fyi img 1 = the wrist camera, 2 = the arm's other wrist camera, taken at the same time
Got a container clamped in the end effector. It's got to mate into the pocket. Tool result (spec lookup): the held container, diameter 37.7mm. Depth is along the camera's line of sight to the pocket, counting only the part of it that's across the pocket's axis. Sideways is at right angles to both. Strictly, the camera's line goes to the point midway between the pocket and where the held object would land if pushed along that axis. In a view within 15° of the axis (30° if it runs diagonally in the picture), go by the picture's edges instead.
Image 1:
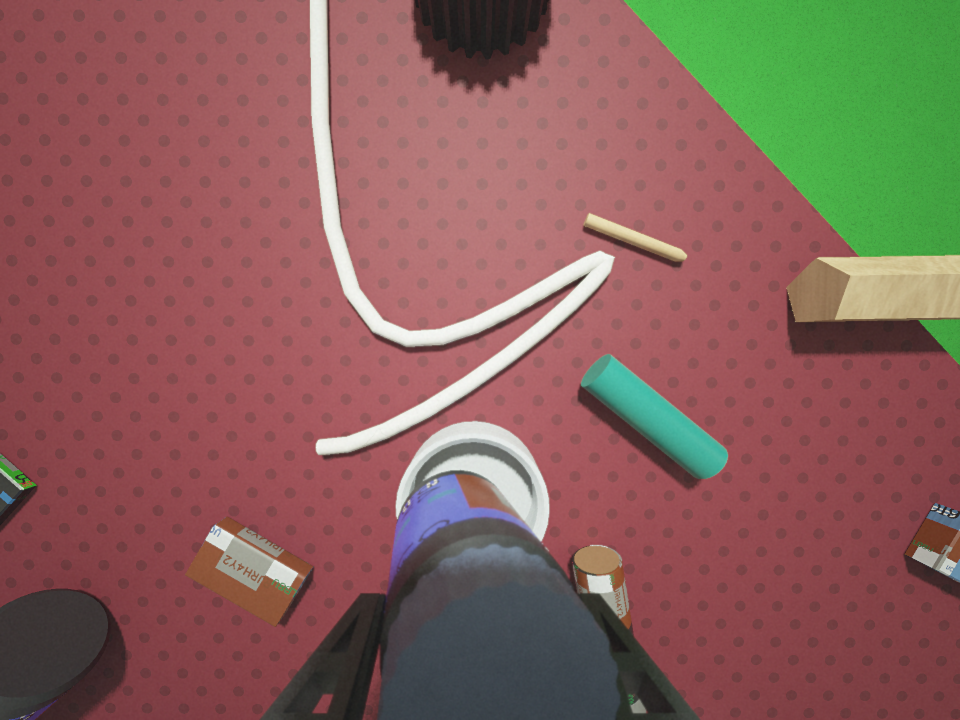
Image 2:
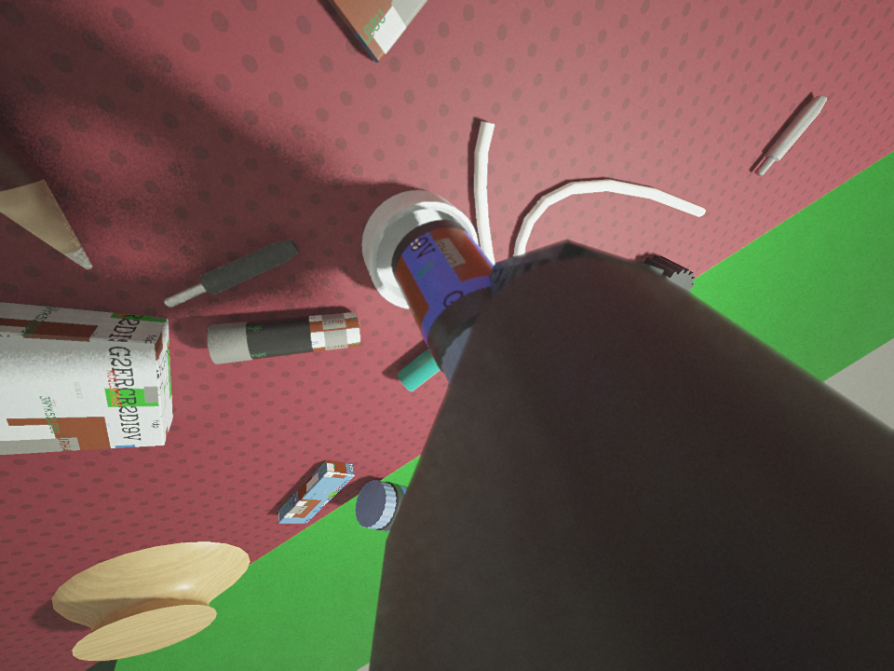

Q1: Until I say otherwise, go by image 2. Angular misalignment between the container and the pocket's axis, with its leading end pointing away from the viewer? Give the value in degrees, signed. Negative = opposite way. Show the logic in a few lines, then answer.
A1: If it were straight, the container would be seen about 31° from end-on
It's seen about 43° from end-on
Its tail end leans 43 - 31 = 12° away from the viewer, so its leading end points toward the viewer
So: -12

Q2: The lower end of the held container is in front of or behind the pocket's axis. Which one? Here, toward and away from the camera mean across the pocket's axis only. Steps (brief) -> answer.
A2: Image 2: leading end at x=431, y=255, pocket at x=426, y=261
Image 1: leading end at x=454, y=526, pocket at x=472, y=508
Let g be the gap along the axis, d the offset away from image 2's camera, and s the offset to the right in image 2
s ≈ 3.0 mm
In image 2 it looks -0.6 mm out along the axis: 0.52 g + 0.85 d - 0.02 s = -0.6
In image 1 it looks 5.6 mm out along the axis: 0.44 g - 0.71 d - 0.55 s = 5.6
Solving: g = 7.8 mm, d = -5.4 mm
So: In front

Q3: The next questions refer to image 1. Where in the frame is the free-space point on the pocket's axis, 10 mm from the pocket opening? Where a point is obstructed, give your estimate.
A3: x=471, y=523

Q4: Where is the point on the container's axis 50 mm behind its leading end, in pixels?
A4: x=484, y=634

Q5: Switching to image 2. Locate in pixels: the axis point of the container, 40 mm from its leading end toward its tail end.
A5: x=470, y=319

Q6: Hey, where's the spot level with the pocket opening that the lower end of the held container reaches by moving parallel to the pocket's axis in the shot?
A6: x=425, y=248

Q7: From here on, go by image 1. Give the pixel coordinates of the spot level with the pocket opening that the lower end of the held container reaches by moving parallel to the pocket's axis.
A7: x=456, y=514

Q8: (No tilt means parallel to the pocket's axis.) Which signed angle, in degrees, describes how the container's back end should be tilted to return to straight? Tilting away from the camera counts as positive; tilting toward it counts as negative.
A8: +8°

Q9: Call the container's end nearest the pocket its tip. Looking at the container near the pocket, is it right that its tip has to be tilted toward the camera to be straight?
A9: Yes
